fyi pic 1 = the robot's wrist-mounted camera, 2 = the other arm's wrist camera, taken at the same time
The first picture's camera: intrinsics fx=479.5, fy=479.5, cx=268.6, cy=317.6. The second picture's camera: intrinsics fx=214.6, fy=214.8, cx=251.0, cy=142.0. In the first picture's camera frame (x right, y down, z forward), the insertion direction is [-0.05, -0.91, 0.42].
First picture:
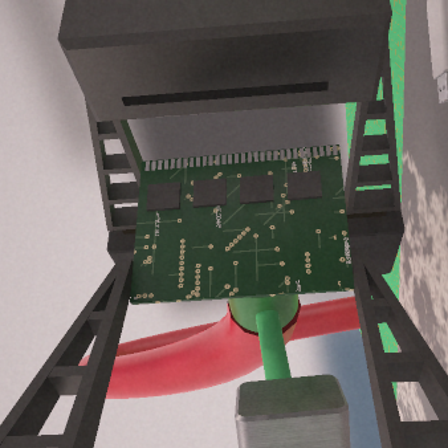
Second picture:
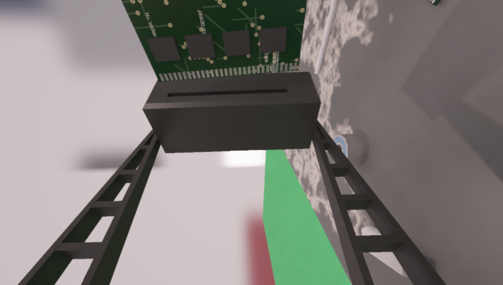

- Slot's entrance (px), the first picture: (225, 93)
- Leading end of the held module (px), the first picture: (239, 154)
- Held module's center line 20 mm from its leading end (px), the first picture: (239, 208)
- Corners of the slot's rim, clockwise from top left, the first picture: (120, 97), (328, 81), (328, 90), (124, 106)
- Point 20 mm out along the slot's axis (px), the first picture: (225, 143)
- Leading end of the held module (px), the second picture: (228, 75)
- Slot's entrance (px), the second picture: (227, 92)
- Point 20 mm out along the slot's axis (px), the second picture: (221, 55)
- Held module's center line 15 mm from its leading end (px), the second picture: (223, 41)
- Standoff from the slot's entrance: 15.5 mm
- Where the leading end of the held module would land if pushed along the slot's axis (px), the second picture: (232, 103)
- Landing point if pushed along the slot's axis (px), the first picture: (238, 117)

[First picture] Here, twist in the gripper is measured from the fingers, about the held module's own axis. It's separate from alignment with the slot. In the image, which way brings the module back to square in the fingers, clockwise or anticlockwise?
clockwise

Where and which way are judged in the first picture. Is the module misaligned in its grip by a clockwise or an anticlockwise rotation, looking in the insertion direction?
Anticlockwise

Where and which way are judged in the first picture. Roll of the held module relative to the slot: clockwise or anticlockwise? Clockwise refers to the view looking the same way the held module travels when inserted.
Anticlockwise

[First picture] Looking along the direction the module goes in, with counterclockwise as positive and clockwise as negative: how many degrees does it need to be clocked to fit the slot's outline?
-2.4°

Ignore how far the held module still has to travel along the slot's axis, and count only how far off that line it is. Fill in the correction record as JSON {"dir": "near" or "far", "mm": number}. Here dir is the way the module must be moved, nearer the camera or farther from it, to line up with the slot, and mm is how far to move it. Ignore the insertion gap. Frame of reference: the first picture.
{"dir": "near", "mm": 9.1}

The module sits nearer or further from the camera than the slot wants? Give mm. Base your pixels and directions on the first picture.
Further, 9.1 mm.

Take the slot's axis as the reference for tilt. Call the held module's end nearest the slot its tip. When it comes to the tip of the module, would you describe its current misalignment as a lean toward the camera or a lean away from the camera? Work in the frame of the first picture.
Toward

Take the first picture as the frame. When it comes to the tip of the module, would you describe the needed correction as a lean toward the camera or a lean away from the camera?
Away

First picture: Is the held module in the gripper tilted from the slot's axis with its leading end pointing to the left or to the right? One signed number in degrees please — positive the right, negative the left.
0.9

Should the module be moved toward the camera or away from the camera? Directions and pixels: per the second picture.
away from the camera

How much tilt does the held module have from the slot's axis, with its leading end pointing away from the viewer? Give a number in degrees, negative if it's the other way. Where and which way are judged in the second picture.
3.0
